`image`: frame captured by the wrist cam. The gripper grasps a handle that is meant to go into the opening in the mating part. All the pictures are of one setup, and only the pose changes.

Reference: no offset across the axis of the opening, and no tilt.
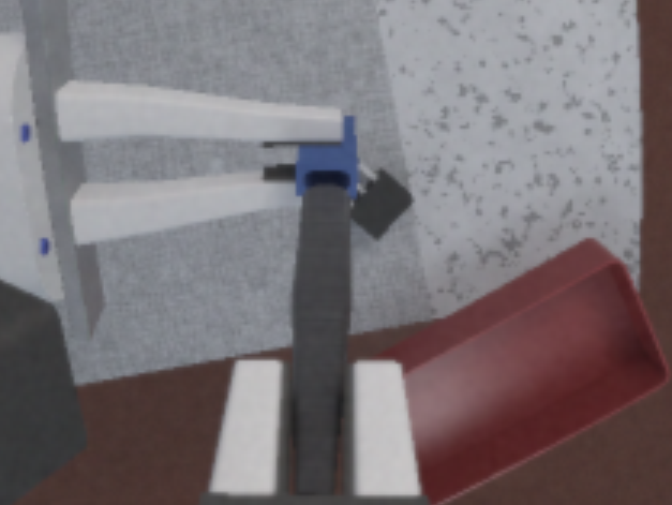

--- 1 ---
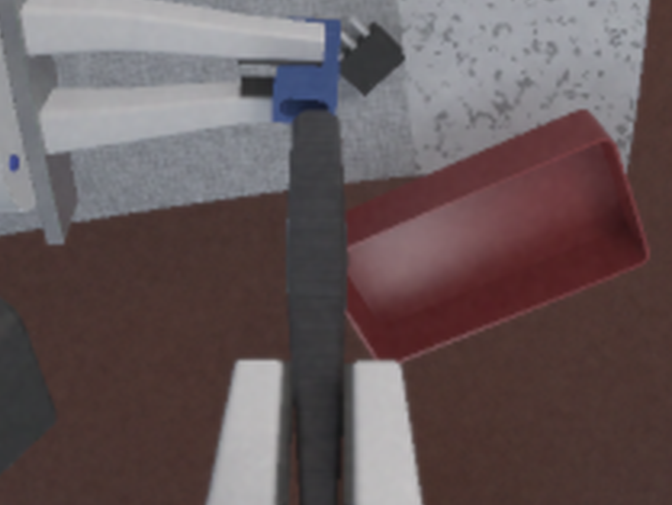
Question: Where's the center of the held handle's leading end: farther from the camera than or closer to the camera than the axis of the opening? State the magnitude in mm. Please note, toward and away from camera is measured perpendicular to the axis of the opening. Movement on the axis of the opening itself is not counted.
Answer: closer, 3 mm
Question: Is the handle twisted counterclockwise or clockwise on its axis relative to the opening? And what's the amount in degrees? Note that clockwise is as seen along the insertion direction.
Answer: counterclockwise, 3 deg
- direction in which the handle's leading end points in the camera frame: [-0.03, -0.72, 0.69]

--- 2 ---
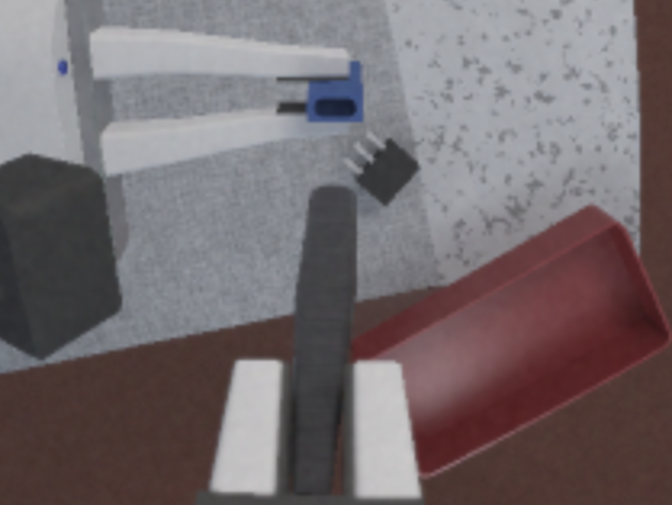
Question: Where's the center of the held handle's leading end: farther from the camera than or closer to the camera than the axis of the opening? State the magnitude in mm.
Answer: farther, 12 mm
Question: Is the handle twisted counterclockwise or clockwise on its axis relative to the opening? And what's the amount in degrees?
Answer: clockwise, 1 deg
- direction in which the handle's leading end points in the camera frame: [0.02, -0.54, 0.84]

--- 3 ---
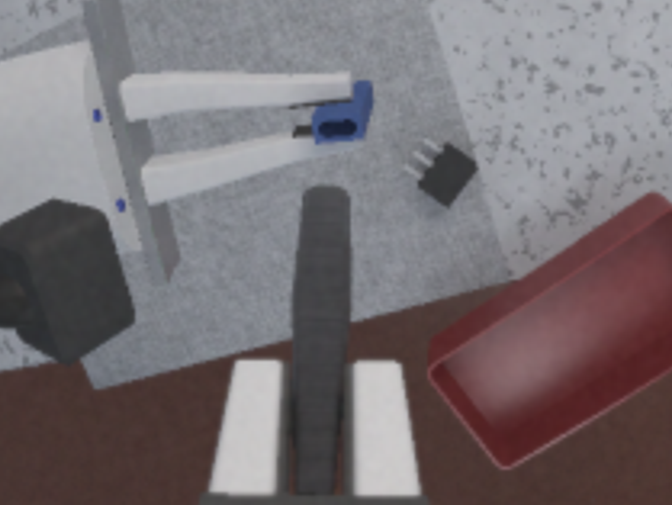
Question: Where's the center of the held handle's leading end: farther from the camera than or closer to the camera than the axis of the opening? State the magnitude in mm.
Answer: closer, 2 mm
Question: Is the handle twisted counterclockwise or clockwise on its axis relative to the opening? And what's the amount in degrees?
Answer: clockwise, 9 deg
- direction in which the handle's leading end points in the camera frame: [0.00, -0.54, 0.84]

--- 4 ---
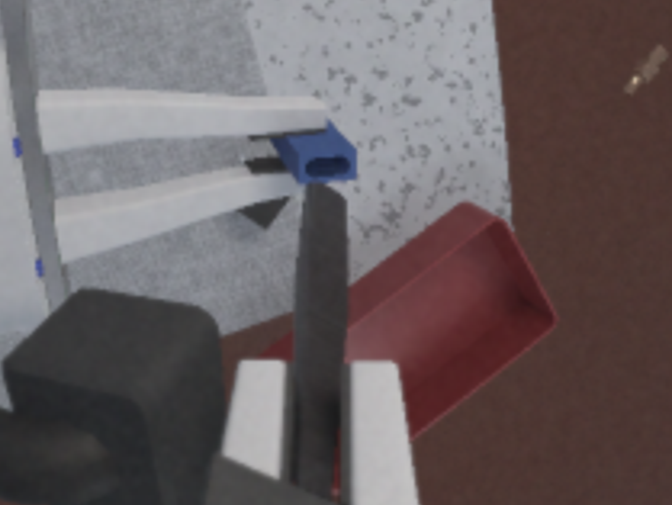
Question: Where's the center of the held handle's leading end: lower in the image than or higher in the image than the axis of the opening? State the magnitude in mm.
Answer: lower, 1 mm
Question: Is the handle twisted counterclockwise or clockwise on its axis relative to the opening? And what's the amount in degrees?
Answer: clockwise, 30 deg
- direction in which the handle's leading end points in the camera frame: [0.00, -0.54, 0.84]

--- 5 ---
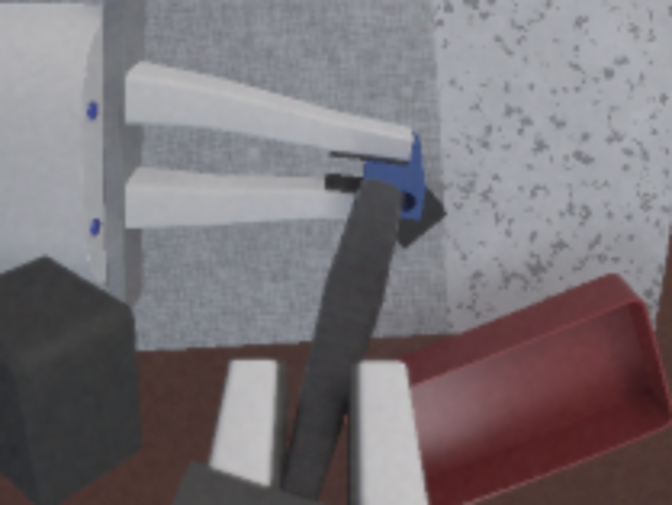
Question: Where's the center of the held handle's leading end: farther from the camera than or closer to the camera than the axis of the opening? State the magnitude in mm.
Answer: closer, 6 mm
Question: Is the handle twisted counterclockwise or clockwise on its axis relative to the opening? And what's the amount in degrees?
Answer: clockwise, 9 deg
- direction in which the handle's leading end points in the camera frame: [0.16, -0.55, 0.82]

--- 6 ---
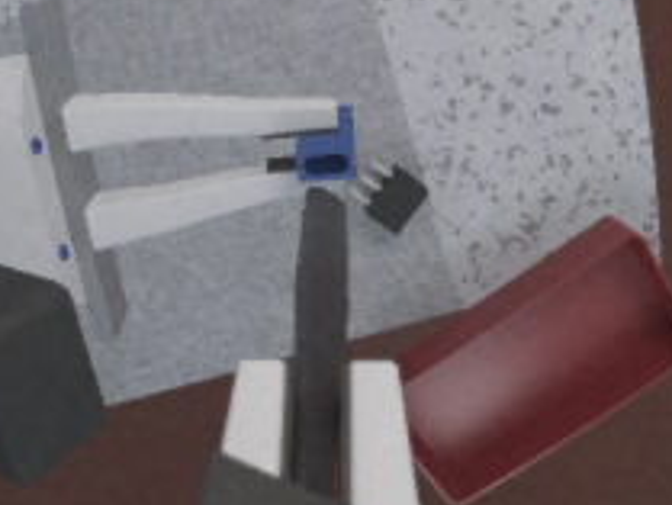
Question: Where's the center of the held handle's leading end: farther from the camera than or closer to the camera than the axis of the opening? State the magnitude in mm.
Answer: farther, 3 mm
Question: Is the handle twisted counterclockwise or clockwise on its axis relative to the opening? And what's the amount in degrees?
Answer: clockwise, 36 deg
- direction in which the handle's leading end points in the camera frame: [0.00, -0.52, 0.85]

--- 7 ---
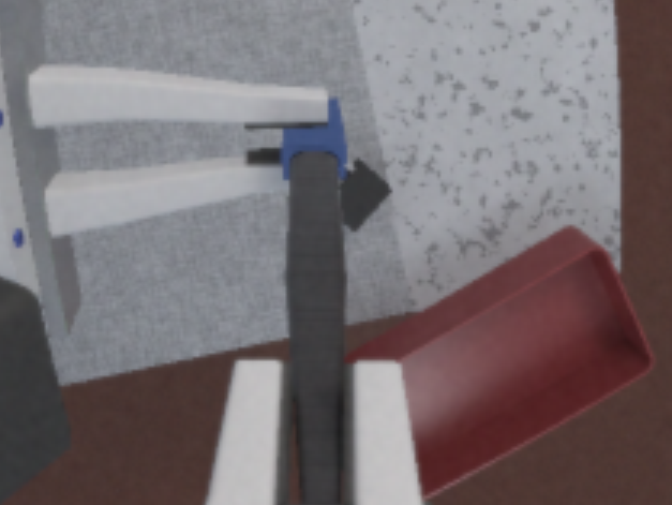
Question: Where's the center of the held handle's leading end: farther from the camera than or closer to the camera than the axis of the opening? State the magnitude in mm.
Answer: closer, 2 mm
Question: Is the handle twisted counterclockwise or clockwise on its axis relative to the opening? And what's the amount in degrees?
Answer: 0 deg
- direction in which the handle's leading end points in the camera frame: [-0.04, -0.62, 0.78]
